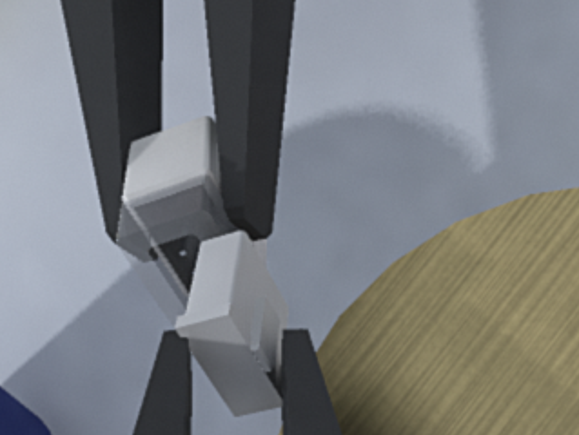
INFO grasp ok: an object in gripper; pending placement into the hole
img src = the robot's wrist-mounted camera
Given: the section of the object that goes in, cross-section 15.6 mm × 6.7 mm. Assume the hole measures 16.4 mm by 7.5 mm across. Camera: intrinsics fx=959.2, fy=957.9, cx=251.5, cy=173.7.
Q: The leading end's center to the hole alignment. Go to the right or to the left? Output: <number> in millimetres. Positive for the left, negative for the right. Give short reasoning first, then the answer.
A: Leading end at (246, 275), hole at (195, 280)
Gap along the axis ≈ 2.2 mm
Pushed straight in, it lands at (245, 264)
Its miss has a component of 50.2 px to the right
Scale that way ≈ 7.12 px/mm
Offset = 50.2 / 7.12 = 7.1 mm
Answer: +7.1

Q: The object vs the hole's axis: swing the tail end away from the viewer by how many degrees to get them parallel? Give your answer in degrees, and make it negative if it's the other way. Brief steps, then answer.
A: Leading end at (246, 275)
10 mm back along its center line: (237, 327)
If it were straight, that would be at (246, 329)
The difference has a component of 0.9 px toward the viewer
At about 5.36 px/mm, that's 0.9 / 5.36 = 0.2 mm
Its tail end leans asin(0.2 / 10) = 1° that way, so its leading end points away from the viewer
Answer: +1

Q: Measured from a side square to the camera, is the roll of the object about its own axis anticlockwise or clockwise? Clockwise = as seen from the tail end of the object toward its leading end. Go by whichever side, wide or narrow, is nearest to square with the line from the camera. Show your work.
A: Across its leading end, its midline runs from (224, 281) to (268, 269)
Square to the camera, that would run from (221, 271) to (270, 279)
So it's rolled about 31° anticlockwise
Answer: Anticlockwise

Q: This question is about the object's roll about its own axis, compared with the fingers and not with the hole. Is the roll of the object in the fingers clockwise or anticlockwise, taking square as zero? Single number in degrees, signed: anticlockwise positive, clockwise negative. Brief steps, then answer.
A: Across its leading end, its midline runs from (224, 281) to (268, 269)
Square in the fingers, that would run from (221, 273) to (270, 277)
So it's rolled about 25° anticlockwise
Answer: +25

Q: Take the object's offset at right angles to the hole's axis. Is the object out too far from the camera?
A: No

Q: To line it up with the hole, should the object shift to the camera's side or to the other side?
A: the other side
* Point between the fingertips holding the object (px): (236, 355)
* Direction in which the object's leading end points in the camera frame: [0.10, -0.59, 0.80]
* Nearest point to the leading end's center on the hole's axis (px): (194, 291)
